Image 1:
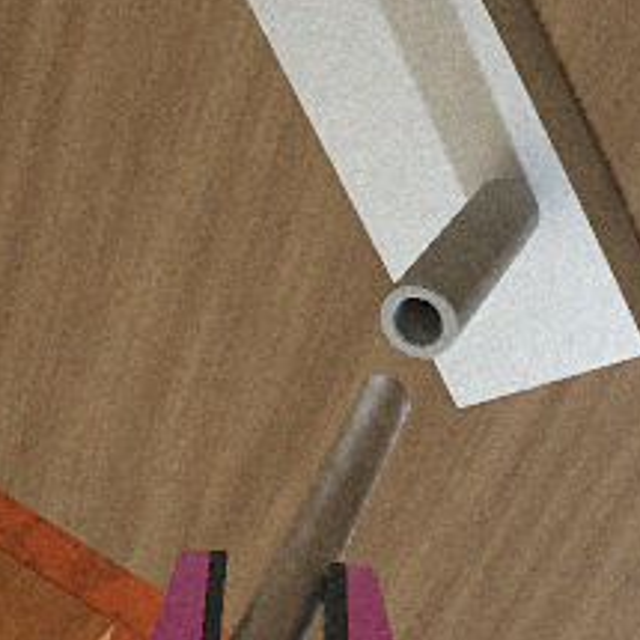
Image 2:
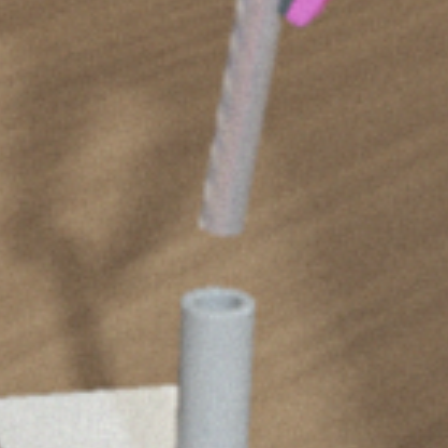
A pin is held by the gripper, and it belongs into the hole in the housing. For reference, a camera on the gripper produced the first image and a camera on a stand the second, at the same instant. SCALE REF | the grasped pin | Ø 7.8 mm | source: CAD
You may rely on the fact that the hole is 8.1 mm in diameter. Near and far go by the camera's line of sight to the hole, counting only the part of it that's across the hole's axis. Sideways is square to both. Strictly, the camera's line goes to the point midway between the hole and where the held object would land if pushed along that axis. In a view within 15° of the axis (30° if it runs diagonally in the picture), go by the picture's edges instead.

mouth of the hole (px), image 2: (217, 300)
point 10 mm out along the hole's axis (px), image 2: (220, 247)
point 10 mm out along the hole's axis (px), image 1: (392, 351)
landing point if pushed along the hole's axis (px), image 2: (217, 310)
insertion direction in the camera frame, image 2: [-0.12, 0.93, 0.36]
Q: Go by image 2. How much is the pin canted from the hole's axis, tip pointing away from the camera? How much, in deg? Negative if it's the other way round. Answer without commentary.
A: 3
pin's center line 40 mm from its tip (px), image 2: (259, 10)
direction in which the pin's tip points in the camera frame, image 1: [0.26, -0.47, 0.85]
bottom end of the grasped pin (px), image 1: (384, 398)
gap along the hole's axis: 0.016 m
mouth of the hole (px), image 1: (417, 322)
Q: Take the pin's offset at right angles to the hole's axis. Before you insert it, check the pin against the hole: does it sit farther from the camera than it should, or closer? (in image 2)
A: Closer
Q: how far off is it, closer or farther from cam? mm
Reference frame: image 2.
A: closer, 5 mm
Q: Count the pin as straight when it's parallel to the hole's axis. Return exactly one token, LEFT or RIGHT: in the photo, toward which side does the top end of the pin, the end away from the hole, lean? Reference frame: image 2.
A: RIGHT
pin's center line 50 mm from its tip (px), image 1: (275, 624)
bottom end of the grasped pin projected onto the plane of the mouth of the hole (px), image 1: (422, 348)
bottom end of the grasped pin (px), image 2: (220, 225)
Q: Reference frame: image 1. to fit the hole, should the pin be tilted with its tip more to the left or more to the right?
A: right
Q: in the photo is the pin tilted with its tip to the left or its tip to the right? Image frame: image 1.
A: left
